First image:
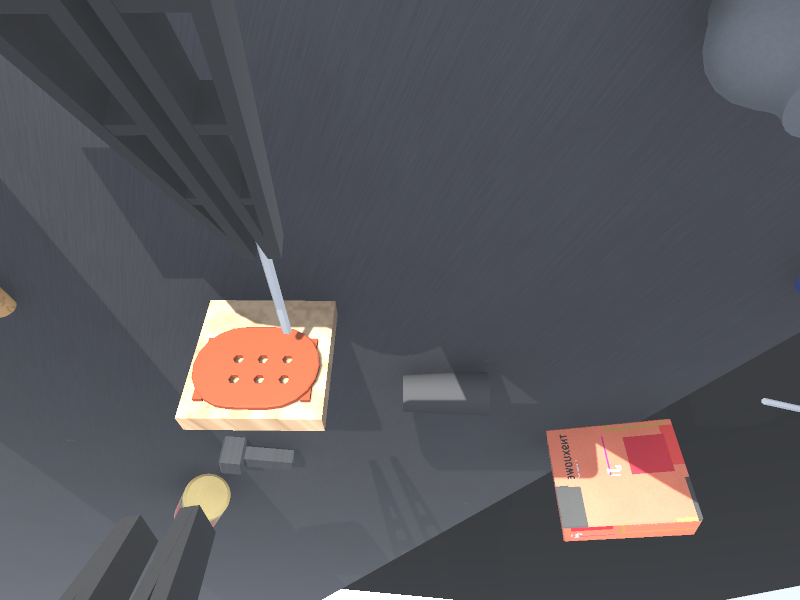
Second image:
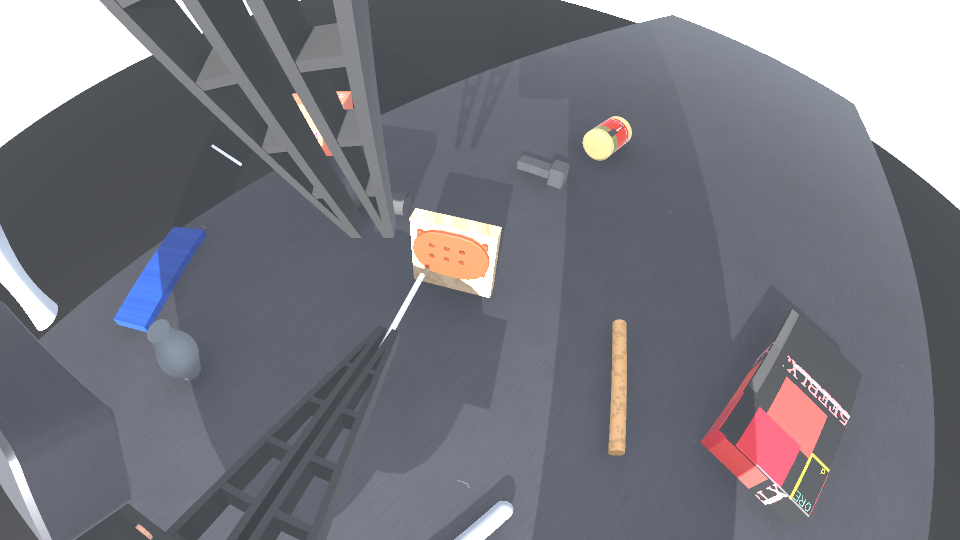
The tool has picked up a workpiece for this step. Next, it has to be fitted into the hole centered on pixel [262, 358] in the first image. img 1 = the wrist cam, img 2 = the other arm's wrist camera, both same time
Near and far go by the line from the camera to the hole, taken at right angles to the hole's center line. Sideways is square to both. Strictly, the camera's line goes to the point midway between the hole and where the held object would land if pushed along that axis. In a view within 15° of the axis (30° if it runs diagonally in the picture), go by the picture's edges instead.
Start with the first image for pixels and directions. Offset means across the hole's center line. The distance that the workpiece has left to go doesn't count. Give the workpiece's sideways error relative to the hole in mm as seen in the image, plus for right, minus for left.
+9.9 mm
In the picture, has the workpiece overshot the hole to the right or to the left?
It has overshot to the right.
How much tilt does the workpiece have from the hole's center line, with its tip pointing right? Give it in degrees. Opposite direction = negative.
0
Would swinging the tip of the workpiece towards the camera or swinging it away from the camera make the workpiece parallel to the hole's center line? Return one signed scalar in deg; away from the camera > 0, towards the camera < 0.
-4
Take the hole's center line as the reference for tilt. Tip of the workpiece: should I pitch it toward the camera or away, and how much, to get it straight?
Toward, 4°
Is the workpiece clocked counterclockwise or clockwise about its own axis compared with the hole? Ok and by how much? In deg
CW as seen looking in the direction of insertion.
Unclear from this view: probably between 21° clockwise and 10° counterclockwise. A closer look or another angle would help.
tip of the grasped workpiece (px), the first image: x=287, y=330
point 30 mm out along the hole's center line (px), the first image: x=240, y=301
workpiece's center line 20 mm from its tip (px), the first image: x=276, y=293
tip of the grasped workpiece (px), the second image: x=422, y=274
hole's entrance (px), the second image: x=446, y=259
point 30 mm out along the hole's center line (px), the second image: x=426, y=303
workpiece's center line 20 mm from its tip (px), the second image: x=407, y=302
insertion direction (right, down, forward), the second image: [0.26, -0.71, 0.66]
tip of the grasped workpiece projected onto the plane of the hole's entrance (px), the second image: x=429, y=259
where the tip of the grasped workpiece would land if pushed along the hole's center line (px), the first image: x=292, y=350
